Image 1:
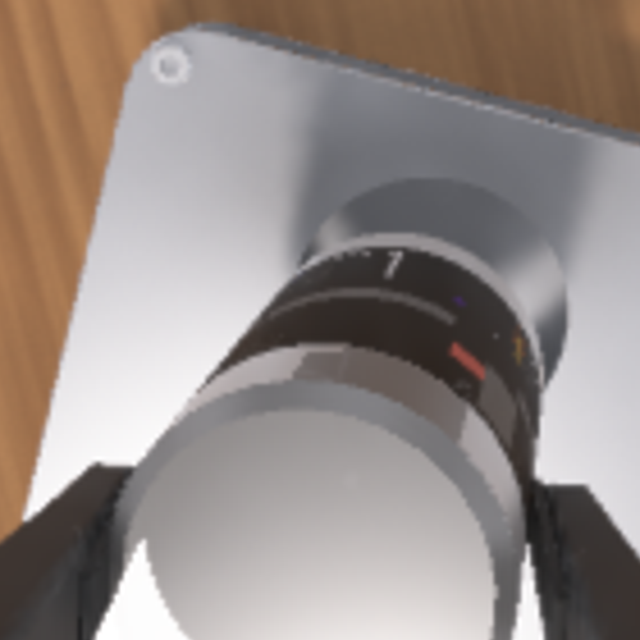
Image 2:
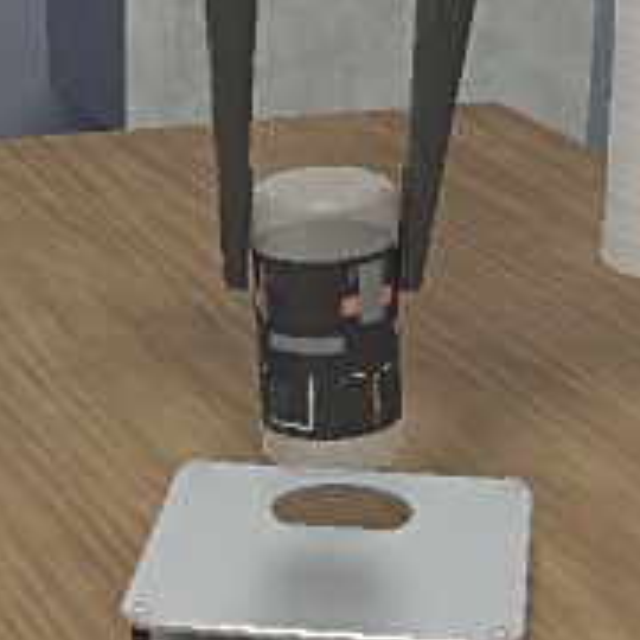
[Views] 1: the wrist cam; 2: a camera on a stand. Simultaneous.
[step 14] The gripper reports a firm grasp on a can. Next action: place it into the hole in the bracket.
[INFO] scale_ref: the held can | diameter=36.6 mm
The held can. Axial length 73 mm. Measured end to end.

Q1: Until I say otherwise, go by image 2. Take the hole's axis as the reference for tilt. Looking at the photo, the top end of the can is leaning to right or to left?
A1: left
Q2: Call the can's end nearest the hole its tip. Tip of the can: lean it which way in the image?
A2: Left
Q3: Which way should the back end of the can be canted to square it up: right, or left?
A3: It should be canted right.
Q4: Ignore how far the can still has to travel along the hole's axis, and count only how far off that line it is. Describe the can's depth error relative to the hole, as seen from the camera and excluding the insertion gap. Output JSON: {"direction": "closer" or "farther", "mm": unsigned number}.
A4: {"direction": "closer", "mm": 4}
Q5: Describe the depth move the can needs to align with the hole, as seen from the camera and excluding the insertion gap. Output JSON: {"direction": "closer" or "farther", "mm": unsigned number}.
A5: {"direction": "farther", "mm": 4}
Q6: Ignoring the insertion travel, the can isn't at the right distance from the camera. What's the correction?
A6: Move it farther from the camera.
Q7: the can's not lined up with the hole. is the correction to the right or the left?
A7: to the right
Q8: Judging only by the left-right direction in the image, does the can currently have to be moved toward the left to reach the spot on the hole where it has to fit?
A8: No
